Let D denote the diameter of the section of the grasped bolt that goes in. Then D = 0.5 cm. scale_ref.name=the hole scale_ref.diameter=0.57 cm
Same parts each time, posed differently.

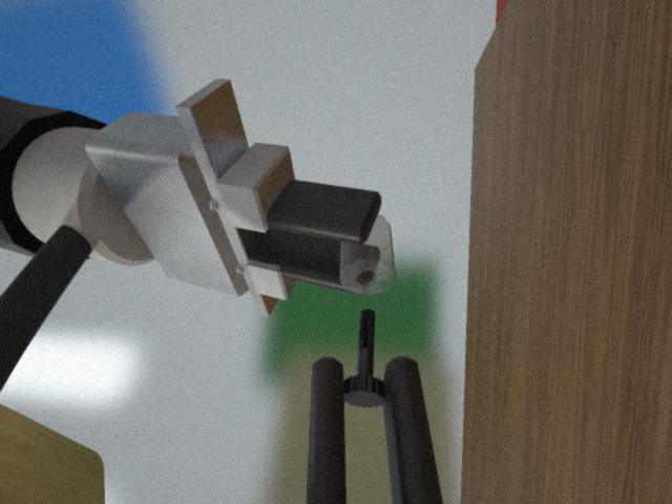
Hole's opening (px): (367, 278)
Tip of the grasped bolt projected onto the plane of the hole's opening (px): (367, 292)
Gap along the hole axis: 9 mm

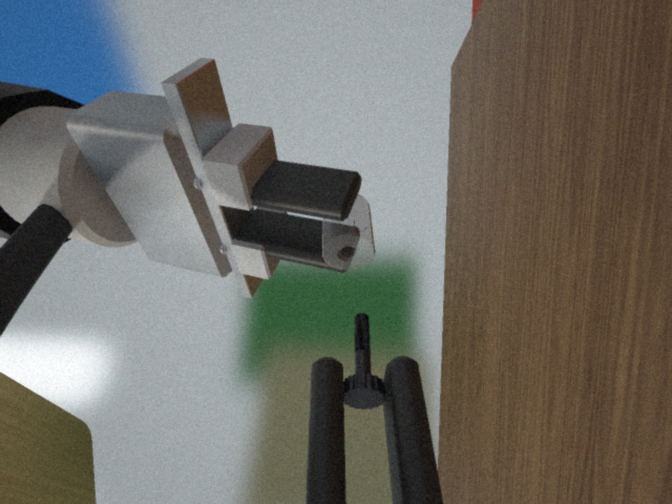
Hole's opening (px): (348, 254)
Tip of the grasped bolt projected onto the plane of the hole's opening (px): (358, 273)
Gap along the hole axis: 19 mm

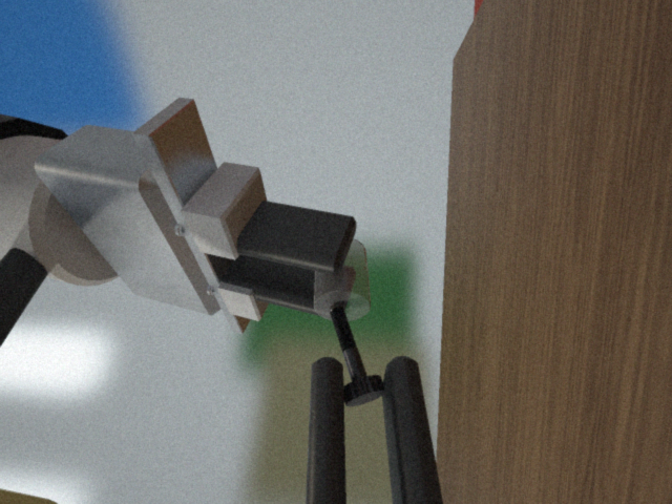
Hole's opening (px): (342, 307)
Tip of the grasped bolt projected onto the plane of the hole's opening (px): (336, 307)
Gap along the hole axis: 1 mm

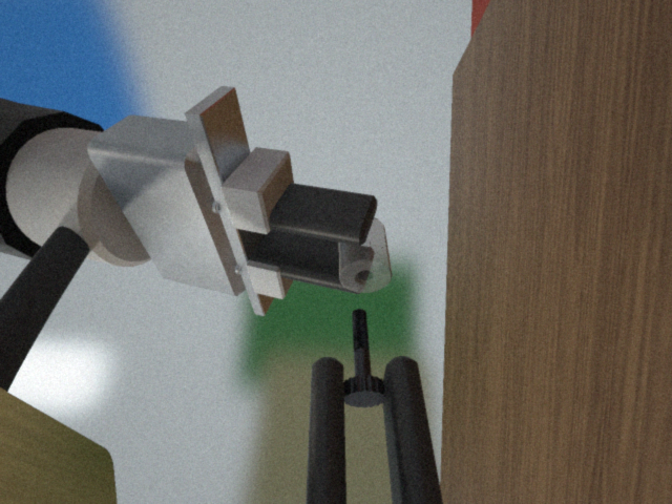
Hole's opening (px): (365, 277)
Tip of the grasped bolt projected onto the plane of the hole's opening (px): (357, 281)
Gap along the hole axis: 13 mm

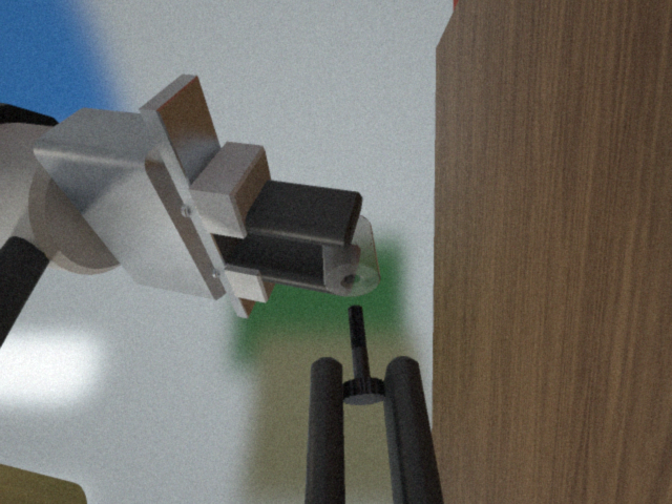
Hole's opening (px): (352, 281)
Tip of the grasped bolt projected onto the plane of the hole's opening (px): (353, 289)
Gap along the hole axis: 7 mm

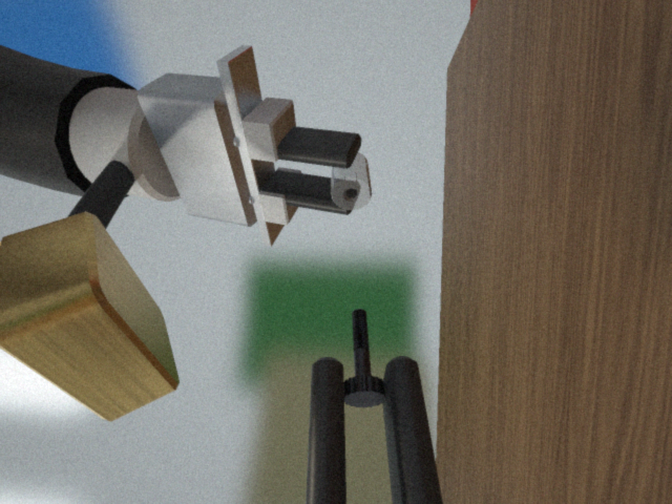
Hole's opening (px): (351, 194)
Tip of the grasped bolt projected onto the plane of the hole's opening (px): (351, 194)
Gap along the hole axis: 64 mm

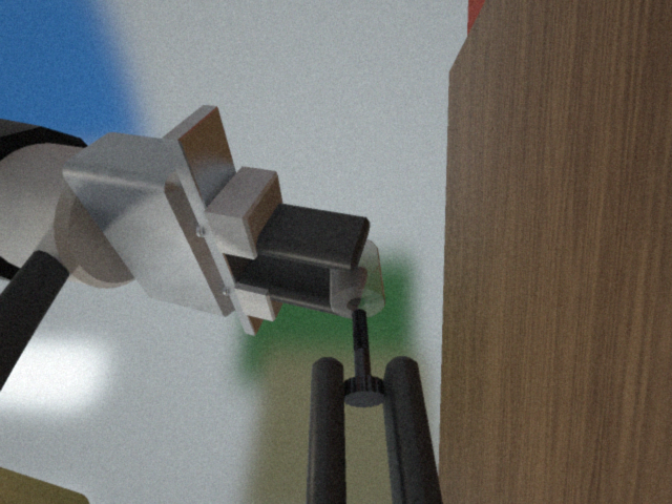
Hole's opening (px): (358, 304)
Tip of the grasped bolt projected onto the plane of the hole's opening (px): (358, 304)
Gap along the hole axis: 3 mm

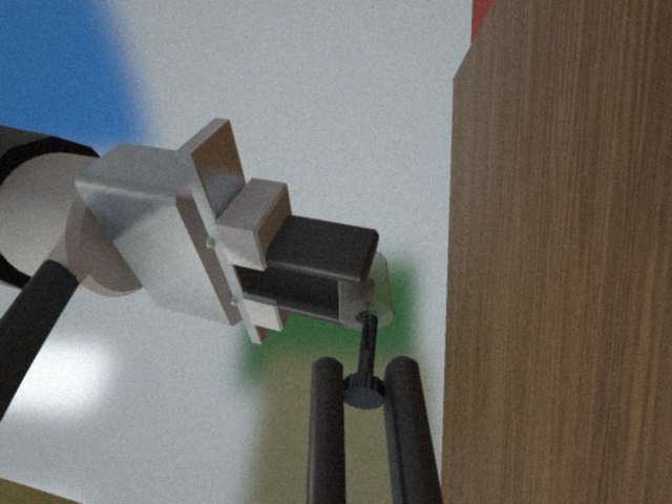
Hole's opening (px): (366, 317)
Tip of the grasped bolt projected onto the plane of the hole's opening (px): (370, 317)
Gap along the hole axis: 1 mm
